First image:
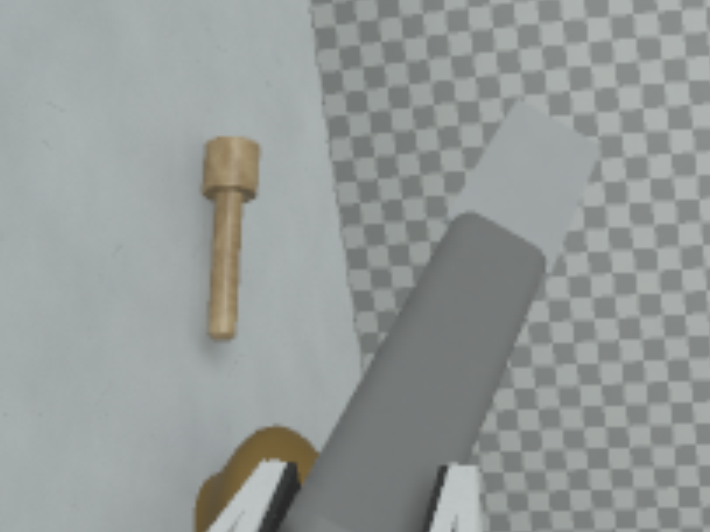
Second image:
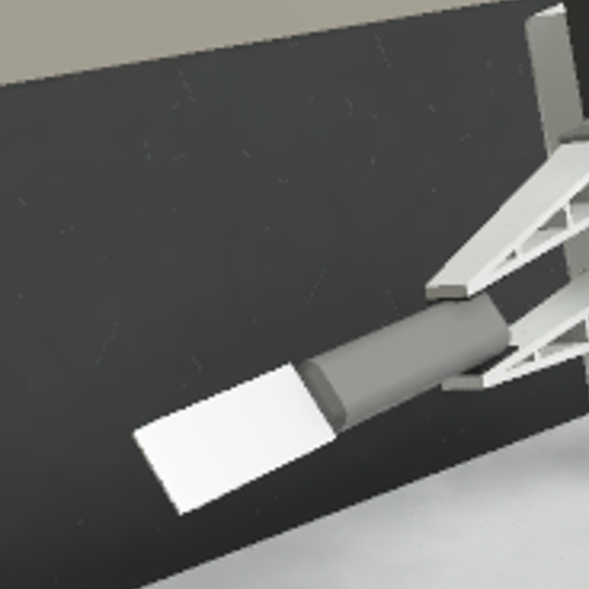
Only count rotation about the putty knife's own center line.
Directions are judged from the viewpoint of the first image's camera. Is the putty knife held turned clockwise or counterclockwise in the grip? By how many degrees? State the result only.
Clockwise, 31°

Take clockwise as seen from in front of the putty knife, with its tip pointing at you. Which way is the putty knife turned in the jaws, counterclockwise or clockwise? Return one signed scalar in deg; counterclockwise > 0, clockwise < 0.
31
